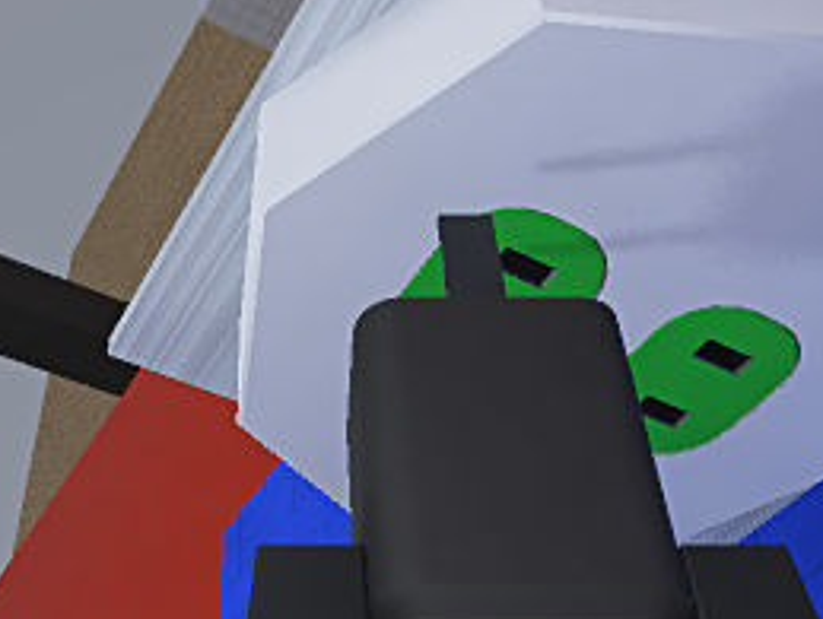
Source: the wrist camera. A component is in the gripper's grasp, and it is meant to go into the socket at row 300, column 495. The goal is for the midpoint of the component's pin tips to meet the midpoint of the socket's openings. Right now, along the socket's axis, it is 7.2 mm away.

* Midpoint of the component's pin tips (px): (457, 259)
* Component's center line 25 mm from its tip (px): (479, 407)
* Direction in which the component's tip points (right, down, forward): [0.00, -0.77, 0.64]
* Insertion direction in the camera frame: [0.00, -0.77, 0.64]
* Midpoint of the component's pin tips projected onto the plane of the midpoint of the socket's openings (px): (452, 222)

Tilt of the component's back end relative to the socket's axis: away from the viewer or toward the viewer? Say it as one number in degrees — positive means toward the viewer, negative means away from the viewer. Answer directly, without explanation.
0

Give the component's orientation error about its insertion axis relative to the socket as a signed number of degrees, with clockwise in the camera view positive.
-28°

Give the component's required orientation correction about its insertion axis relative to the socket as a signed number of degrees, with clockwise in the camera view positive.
28°

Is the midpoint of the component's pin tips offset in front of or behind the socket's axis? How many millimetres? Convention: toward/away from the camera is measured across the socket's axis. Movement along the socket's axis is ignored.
14.4 mm in front
